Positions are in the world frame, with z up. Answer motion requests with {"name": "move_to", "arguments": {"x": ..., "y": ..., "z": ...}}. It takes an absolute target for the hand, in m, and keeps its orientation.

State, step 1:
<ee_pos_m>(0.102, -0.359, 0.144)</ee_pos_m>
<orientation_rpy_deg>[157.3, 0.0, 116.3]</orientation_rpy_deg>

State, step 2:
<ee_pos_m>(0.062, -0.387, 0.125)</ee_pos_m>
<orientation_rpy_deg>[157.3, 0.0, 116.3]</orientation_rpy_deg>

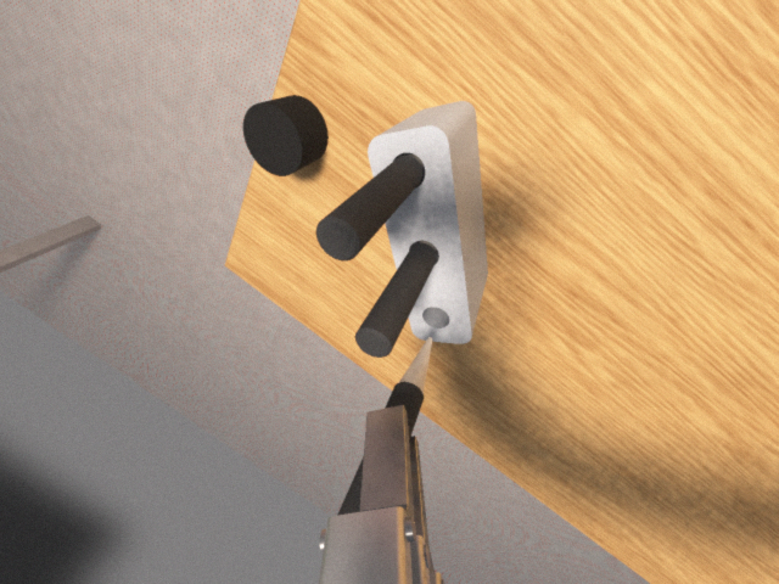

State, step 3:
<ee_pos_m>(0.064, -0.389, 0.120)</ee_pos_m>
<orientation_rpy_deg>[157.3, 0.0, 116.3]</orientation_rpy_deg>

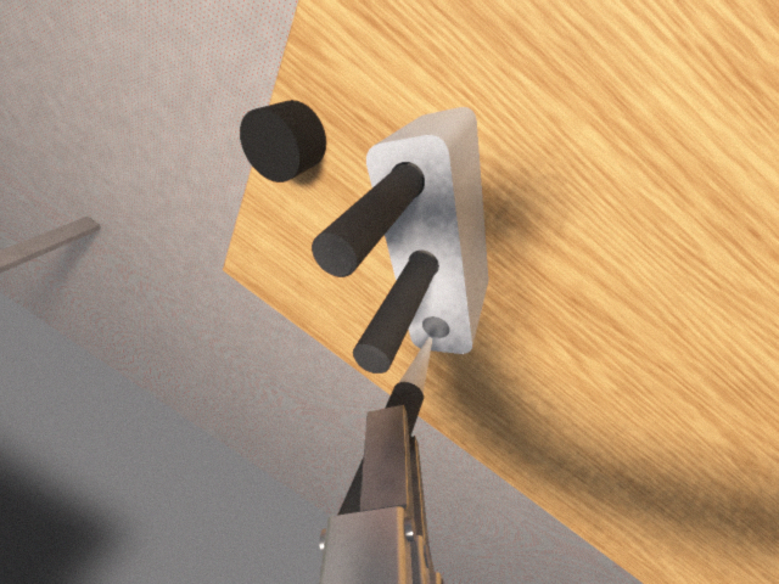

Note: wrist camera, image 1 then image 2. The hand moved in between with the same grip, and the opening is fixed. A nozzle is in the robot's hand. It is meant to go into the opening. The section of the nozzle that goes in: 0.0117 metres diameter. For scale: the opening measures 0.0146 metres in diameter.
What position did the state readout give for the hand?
(0.064, -0.389, 0.120)
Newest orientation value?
[157.3, 0.0, 116.3]
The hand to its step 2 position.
{"name": "move_to", "arguments": {"x": 0.062, "y": -0.387, "z": 0.125}}
